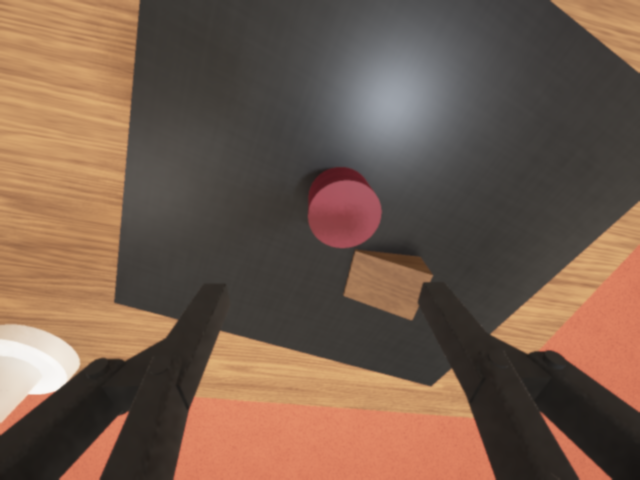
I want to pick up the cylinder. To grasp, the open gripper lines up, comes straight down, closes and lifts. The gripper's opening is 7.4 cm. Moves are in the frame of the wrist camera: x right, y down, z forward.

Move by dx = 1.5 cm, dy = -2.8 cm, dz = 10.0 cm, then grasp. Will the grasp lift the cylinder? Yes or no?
No

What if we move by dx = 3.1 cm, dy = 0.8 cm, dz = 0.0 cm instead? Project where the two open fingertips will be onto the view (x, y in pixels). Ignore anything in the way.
(311, 315) and (500, 313)

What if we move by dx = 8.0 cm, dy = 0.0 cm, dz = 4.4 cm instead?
(400, 277) and (529, 276)

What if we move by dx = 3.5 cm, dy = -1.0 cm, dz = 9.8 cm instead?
(320, 253) and (415, 253)

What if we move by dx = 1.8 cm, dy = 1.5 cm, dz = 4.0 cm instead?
(288, 306) and (422, 305)
